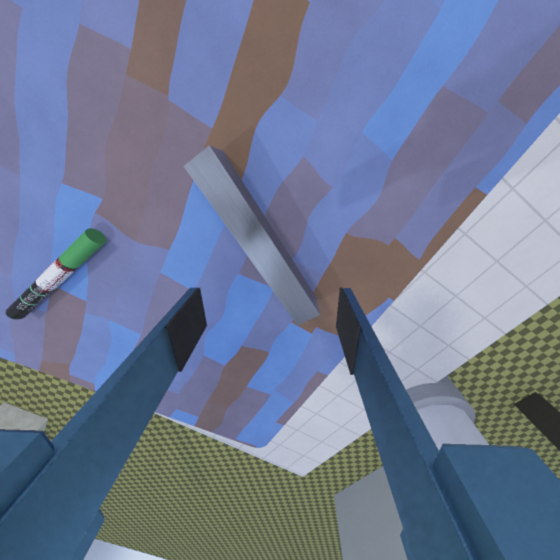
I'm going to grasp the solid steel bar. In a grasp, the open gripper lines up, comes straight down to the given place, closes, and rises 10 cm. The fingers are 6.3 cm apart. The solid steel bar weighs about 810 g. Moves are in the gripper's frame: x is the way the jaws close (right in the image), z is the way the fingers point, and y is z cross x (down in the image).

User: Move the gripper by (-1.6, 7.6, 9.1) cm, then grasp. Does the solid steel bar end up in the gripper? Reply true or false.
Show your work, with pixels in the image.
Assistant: Open fingertips: (232, 324) and (296, 325)
Their height above the table: 1.3 cm
Way in: clear.
Between the pads: nothing. They close 0.3 cm to the side of it.
Answer: false
